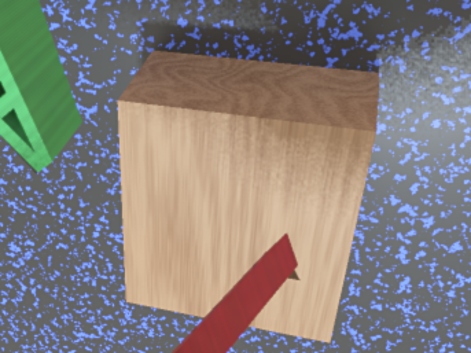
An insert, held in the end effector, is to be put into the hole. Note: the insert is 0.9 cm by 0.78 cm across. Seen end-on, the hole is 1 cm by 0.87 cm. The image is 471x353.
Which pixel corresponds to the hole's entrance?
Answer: (286, 271)
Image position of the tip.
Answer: (283, 249)
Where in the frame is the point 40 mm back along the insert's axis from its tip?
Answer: (212, 329)
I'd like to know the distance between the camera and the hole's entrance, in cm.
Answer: 23.0 cm
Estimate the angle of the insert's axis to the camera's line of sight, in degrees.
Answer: 32.8 degrees
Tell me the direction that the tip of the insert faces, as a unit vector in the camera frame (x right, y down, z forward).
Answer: [0.54, -0.38, 0.75]
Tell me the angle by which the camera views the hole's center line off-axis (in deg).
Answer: 40.4 degrees
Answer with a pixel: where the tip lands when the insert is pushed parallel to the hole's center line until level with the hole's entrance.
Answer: (301, 166)
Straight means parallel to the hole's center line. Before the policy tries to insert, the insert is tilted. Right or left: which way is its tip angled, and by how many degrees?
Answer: Right, 15.2 degrees
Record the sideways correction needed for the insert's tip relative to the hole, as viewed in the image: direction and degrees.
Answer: Left, 15.2°
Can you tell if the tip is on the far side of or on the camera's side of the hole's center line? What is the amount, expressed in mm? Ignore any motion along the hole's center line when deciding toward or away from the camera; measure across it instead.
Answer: camera's side, 40.8 mm
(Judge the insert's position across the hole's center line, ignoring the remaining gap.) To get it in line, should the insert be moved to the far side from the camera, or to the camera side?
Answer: To the far side from the camera, 40.8 mm.
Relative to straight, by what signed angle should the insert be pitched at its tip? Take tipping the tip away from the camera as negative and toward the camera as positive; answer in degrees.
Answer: +9.5°
